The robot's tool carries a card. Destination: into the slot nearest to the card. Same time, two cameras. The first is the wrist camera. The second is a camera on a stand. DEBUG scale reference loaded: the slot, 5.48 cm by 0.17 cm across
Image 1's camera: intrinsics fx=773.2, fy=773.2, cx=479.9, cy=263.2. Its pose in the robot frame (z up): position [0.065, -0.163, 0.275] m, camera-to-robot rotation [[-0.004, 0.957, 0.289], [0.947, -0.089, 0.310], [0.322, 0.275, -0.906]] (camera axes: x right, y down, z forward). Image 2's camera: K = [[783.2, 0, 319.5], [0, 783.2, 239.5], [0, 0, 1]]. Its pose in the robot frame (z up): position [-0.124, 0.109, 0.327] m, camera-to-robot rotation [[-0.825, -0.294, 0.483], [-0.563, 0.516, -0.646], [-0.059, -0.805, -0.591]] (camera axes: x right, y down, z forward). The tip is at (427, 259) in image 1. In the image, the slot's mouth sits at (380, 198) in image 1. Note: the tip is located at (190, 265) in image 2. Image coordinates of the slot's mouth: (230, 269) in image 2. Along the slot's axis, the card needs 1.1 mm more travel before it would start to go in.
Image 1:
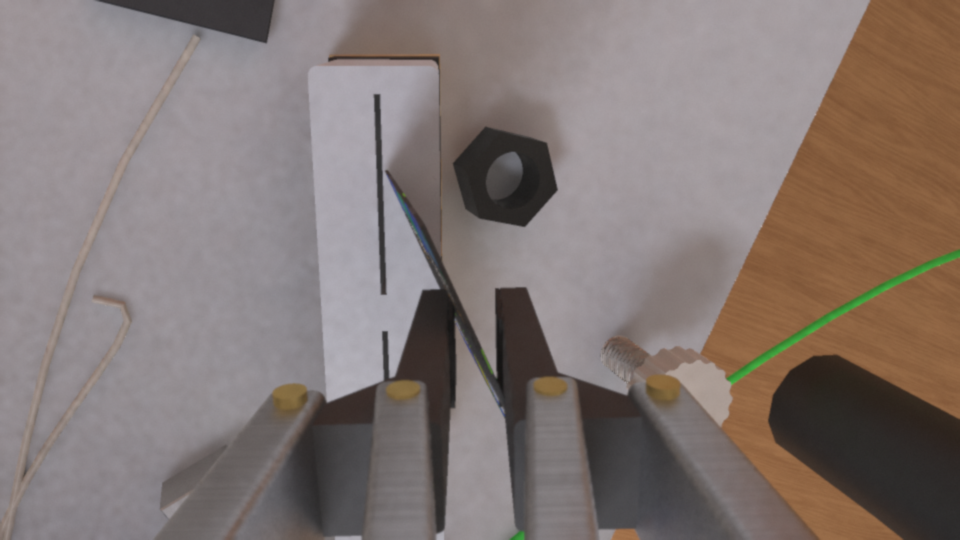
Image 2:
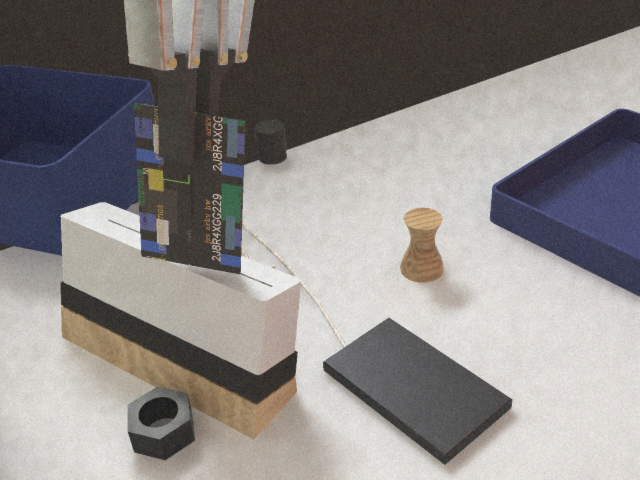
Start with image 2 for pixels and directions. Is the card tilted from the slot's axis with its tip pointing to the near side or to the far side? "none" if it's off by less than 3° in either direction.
far side

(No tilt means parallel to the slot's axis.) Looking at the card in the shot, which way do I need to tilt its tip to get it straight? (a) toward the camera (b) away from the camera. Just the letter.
a

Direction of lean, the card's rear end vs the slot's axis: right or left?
left

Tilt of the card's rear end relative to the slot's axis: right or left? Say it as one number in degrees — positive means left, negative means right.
1.7

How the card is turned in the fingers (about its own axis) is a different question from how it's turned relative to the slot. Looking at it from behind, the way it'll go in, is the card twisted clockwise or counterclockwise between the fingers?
counterclockwise

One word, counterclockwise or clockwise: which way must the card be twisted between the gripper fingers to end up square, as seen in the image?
clockwise

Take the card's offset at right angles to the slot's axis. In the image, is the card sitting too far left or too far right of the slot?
Left

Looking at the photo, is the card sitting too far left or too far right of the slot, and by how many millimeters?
Too far left, 21.0 mm

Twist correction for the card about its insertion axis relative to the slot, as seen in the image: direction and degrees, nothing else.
clockwise 23.3°

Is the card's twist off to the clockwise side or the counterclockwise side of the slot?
counterclockwise
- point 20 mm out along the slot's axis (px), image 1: (374, 215)
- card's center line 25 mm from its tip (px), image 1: (440, 281)
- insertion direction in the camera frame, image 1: [-0.06, -0.29, 0.96]
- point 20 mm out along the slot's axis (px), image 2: (232, 234)
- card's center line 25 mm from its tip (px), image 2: (190, 224)
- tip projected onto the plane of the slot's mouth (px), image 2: (190, 267)
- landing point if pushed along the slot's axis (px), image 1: (427, 258)

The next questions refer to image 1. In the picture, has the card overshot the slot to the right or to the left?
It has overshot to the right.
